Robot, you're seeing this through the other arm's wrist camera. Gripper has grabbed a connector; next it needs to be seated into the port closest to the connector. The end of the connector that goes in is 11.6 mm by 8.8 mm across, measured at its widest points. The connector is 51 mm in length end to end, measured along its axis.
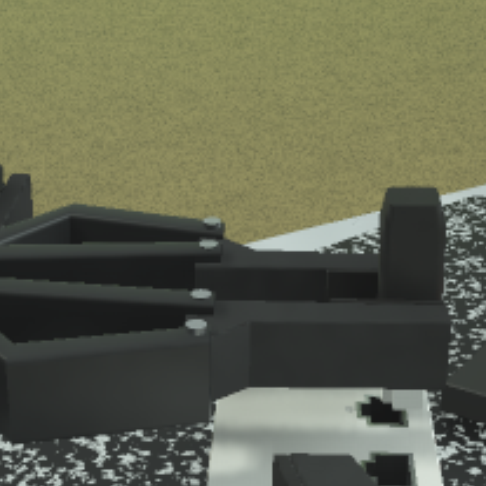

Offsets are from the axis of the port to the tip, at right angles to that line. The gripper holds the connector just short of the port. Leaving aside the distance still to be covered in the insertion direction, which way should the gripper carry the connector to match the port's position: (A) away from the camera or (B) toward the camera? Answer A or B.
B
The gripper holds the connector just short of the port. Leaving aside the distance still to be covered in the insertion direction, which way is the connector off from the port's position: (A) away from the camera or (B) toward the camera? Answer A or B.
A
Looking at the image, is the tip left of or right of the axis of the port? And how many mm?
4.3 mm right
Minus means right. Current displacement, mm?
-4.3 mm
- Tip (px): [405, 397]
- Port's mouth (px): [386, 410]
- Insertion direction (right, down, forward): [0.05, 0.90, 0.44]
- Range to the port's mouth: 30.1 cm
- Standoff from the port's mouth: 2.6 mm
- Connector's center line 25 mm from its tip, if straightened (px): [411, 302]
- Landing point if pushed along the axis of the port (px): [404, 407]
